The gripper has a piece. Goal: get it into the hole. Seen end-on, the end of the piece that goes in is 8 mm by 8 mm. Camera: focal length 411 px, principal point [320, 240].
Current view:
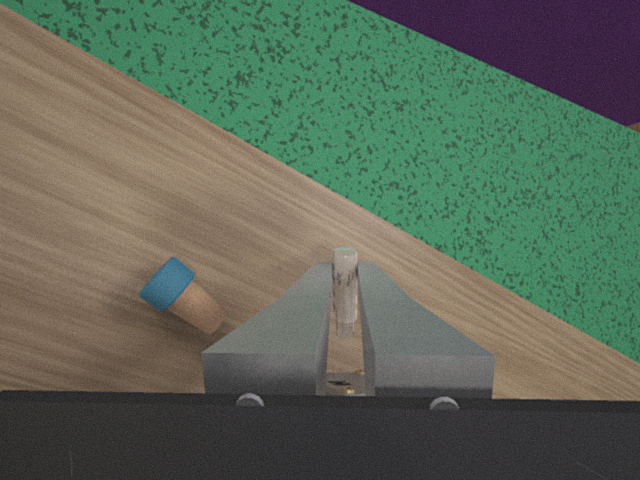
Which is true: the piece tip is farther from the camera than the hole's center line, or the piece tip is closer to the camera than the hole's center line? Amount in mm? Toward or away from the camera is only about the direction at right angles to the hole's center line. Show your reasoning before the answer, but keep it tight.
Tip at [345, 334], hole at [339, 383]
Gap along the axis ≈ 21.7 mm
Pushed straight in, it lands at [342, 381]
Its miss has a component of 1.6 px farther from the camera
Scale that way ≈ 0.45 px/mm
Offset = 1.6 / 0.45 = 3.6 mm
Answer: Farther, 3.6 mm

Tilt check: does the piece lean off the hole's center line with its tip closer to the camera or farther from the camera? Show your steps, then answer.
If it were straight, the piece would be seen about 85° from end-on
It's seen about 64° from end-on
Its tail end leans 85 - 64 = 21° closer to the camera, so its tip points farther from the camera
Answer: Farther

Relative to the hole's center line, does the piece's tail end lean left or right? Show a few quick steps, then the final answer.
Tip at [345, 334]
30 mm back along its center line: [344, 273]
If it were straight, that would be at [348, 270]
The difference has a component of 3.9 px left
At about 2.14 px/mm, that's 3.9 / 2.14 = 1.8 mm
Its tail end leans asin(1.8 / 30) = 3° that way, so its tip points right
Answer: Left

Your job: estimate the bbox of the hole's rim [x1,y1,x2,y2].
[327, 380, 351, 385]

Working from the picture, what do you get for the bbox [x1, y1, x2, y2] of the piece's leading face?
[336, 330, 353, 338]

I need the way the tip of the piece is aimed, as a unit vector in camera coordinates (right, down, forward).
[0.02, 0.97, 0.23]

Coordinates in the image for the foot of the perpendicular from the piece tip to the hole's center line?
[342, 334]
